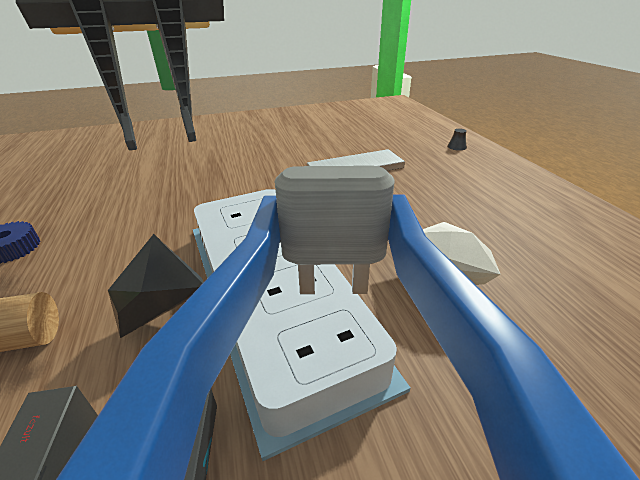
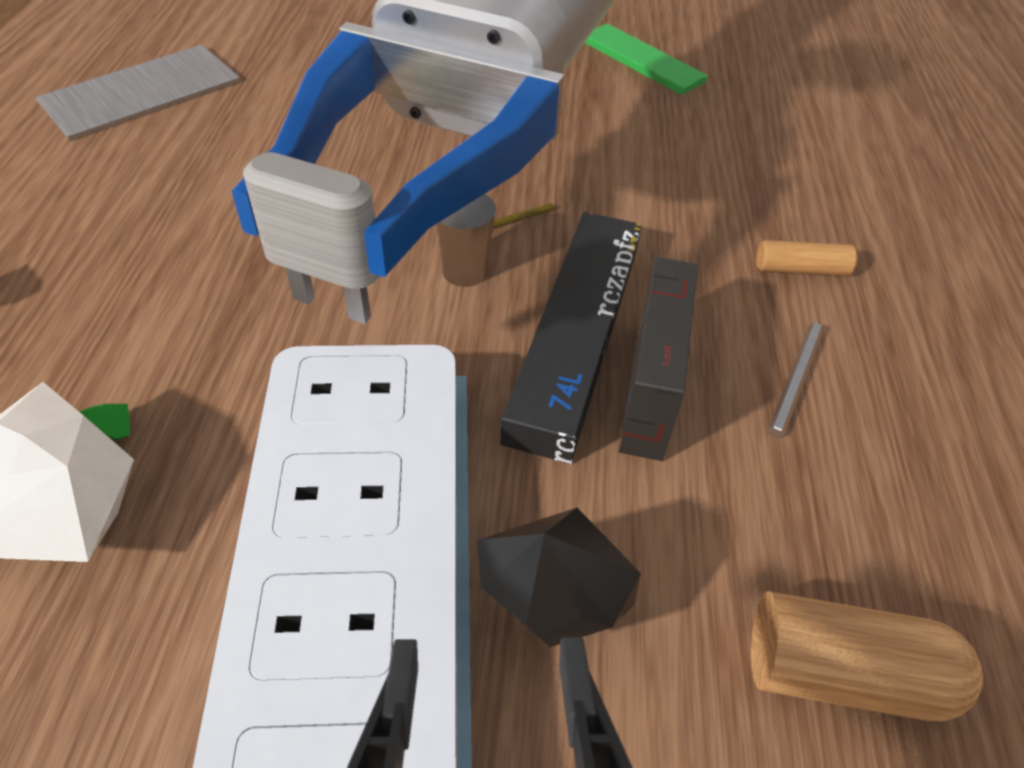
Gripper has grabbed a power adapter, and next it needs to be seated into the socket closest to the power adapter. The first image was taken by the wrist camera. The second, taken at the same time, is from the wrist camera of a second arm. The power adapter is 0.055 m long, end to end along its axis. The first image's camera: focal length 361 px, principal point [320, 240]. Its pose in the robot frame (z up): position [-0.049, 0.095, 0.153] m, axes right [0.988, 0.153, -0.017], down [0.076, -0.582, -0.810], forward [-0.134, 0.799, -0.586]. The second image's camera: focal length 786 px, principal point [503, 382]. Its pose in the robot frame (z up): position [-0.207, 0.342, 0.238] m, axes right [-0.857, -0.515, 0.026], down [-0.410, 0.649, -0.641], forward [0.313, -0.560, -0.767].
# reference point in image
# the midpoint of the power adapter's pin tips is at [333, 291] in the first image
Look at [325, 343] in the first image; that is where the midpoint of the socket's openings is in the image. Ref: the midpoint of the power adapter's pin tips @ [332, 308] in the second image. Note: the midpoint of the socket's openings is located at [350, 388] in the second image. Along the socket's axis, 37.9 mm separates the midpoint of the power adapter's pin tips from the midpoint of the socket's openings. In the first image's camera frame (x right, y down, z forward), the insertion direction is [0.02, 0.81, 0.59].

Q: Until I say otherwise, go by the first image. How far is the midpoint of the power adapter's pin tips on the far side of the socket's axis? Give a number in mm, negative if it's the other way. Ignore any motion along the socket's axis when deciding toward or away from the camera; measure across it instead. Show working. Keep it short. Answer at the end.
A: The first image: tip at [333, 291], socket at [325, 343]
The second image: tip at [332, 308], socket at [350, 388]
Let g be the gap along the axis, d the offset away from the first image's camera, and s the offset to the right in the first image
s ≈ 3.7 mm
In the first image it looks 21.0 mm out along the axis: 0.62 g + 0.79 d - 0.01 s = 21.0
In the second image it looks 27.9 mm out along the axis: 0.65 g - 0.6 d + 0.48 s = 27.9
Solving: g = 37.6 mm, d = -2.8 mm
=> -2.8
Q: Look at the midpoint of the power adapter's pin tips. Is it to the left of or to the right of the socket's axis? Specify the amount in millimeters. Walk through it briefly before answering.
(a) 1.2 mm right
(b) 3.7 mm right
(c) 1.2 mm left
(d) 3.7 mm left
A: Tip at [333, 291], socket at [325, 343]
Gap along the axis ≈ 37.9 mm
Pushed straight in, it lands at [333, 348]
Its miss has a component of 7.5 px to the right
Scale that way ≈ 2.05 px/mm
Offset = 7.5 / 2.05 = 3.7 mm
=> b
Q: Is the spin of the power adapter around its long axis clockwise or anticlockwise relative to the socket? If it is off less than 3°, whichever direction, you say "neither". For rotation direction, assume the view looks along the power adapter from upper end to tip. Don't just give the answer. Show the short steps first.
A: Across its tip, its midline runs from [300, 291] to [367, 291]
Matched to the socket, that would run from [302, 302] to [362, 281]
So it's rolled about 25° clockwise
=> Clockwise
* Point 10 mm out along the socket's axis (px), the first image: [325, 330]
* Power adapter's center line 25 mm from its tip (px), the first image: [333, 244]
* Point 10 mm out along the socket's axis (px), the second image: [347, 371]
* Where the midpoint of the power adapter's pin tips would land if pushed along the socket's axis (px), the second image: [346, 379]
